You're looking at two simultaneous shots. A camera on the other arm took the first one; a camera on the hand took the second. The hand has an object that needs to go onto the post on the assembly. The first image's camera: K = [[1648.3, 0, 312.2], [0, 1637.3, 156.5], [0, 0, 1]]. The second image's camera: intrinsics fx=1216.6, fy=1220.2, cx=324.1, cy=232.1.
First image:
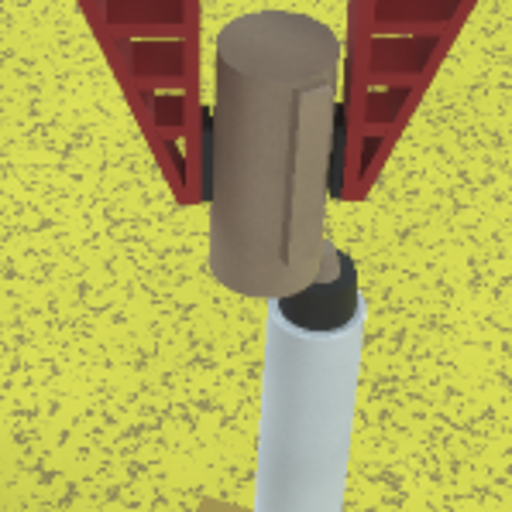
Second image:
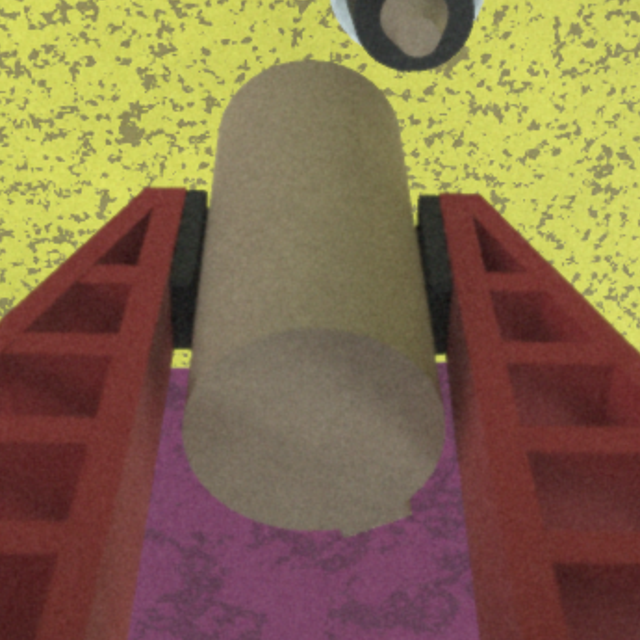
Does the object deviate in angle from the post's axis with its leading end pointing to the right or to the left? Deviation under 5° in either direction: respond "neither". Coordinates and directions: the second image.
neither
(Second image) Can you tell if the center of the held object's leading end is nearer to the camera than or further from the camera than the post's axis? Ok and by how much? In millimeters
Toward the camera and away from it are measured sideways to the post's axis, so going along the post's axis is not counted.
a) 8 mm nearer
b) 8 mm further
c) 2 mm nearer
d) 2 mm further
b
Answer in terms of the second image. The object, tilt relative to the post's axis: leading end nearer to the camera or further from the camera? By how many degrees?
0°
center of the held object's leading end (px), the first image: (264, 261)
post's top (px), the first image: (322, 246)
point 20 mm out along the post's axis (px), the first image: (330, 161)
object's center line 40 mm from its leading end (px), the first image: (276, 76)
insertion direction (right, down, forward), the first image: [-0.06, 0.77, 0.63]
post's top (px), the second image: (418, 37)
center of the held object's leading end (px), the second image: (309, 143)
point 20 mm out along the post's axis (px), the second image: (436, 124)
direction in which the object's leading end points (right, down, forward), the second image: [-0.02, -0.52, 0.85]
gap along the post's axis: 5 mm
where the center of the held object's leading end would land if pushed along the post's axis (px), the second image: (309, 119)
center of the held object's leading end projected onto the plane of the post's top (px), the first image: (262, 284)
